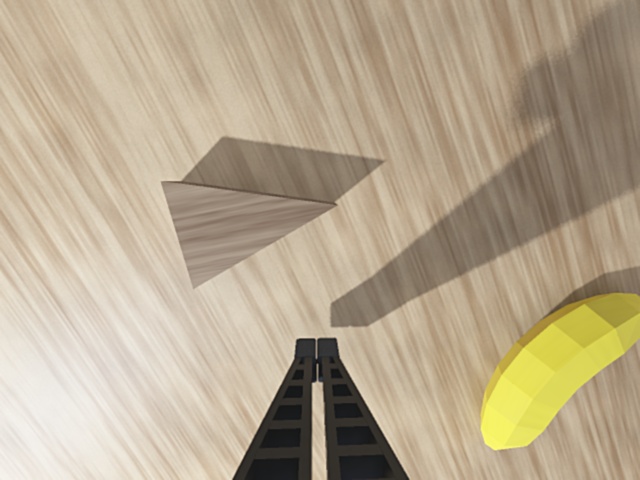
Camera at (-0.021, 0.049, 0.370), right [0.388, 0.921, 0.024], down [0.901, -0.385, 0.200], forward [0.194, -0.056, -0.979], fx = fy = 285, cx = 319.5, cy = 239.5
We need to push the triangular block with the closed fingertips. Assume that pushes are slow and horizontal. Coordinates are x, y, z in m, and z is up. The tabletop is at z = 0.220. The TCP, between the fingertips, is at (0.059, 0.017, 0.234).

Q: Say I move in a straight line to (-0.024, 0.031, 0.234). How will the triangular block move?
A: It slides, and turns counterclockwise by about 45° (seen from above).
